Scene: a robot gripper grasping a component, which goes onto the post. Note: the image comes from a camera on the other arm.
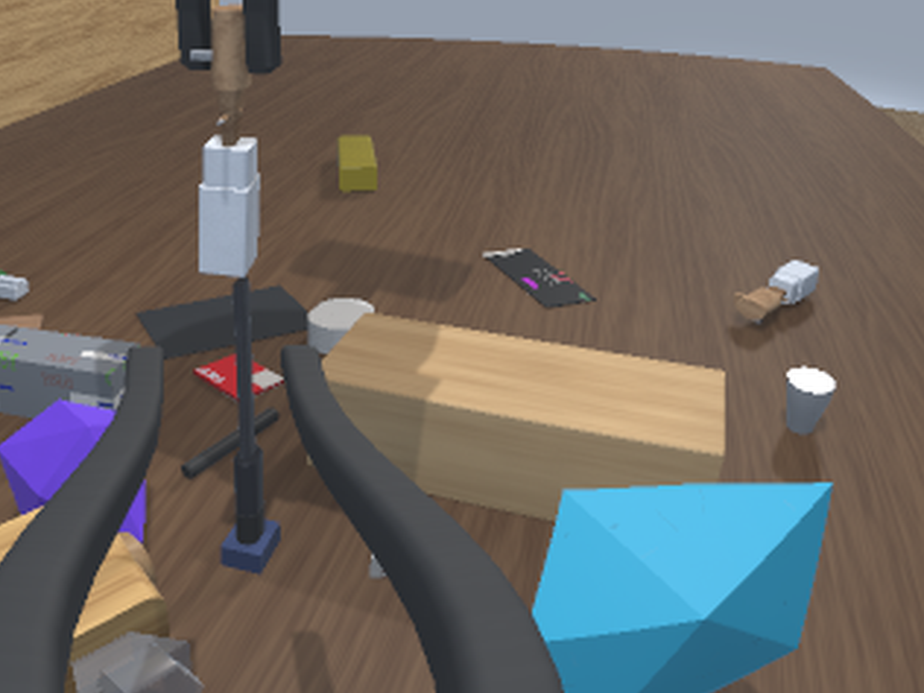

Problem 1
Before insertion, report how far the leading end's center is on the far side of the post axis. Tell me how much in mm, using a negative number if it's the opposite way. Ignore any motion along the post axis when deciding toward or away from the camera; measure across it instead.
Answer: 2.6
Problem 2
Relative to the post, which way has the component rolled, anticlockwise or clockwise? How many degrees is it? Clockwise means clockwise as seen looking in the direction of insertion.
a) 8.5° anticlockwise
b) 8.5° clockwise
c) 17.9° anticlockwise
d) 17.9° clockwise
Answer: a
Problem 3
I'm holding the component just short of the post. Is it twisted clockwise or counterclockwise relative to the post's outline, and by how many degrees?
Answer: Counterclockwise, 8.5 degrees.
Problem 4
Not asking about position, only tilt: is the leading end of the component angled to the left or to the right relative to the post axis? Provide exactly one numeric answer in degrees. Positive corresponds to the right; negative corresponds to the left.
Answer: -4.0
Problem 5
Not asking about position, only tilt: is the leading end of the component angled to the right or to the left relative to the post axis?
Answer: left
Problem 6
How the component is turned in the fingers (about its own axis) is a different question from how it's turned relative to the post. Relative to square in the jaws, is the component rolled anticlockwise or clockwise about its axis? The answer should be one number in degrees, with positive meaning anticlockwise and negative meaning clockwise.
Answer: 19.7
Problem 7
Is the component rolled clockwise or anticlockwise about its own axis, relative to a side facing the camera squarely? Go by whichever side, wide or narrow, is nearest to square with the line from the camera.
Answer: clockwise
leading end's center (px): (228, 263)
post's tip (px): (240, 281)
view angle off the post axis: 66.9°
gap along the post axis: 4.1 mm
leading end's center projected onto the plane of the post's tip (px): (229, 277)
